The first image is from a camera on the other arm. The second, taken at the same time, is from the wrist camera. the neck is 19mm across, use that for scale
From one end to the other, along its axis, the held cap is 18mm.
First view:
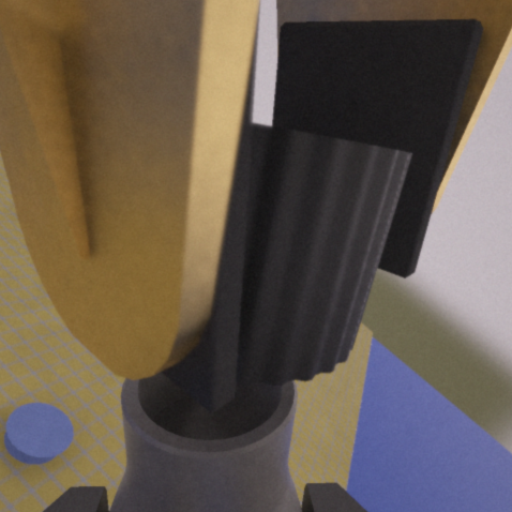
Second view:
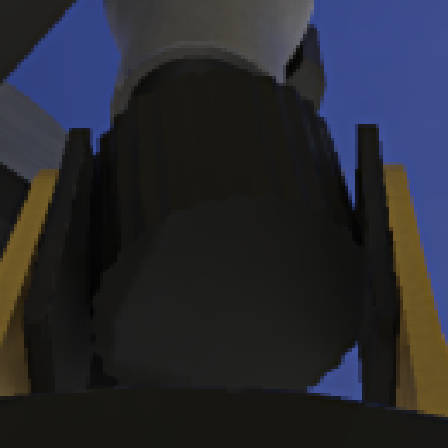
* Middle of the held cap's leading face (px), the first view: (231, 309)
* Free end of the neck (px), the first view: (211, 382)
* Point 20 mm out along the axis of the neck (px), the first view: (217, 204)
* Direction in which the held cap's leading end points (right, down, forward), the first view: [-0.18, 0.92, 0.35]
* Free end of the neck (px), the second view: (197, 117)
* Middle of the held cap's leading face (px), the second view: (213, 173)
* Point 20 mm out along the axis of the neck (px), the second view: (185, 252)
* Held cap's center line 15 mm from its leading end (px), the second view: (230, 284)
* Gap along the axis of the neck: 9 mm
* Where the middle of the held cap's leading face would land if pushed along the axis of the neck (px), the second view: (217, 120)
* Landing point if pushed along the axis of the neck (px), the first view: (227, 375)

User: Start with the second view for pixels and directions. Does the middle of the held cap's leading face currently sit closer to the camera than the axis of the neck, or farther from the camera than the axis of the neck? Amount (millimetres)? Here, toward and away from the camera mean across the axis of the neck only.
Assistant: 0 mm

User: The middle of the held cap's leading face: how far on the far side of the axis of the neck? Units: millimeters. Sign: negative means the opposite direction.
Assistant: 0

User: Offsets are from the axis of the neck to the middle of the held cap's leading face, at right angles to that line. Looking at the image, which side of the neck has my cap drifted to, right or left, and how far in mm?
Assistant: Right, 2 mm

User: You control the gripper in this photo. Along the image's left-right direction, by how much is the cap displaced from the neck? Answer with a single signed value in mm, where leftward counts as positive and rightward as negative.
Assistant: -2 mm

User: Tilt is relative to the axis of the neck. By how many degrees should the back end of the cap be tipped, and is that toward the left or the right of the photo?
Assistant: 8°, toward the left.

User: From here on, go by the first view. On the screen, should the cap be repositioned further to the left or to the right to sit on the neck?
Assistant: It should be repositioned further to the left.

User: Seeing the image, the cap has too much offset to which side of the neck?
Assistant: The right
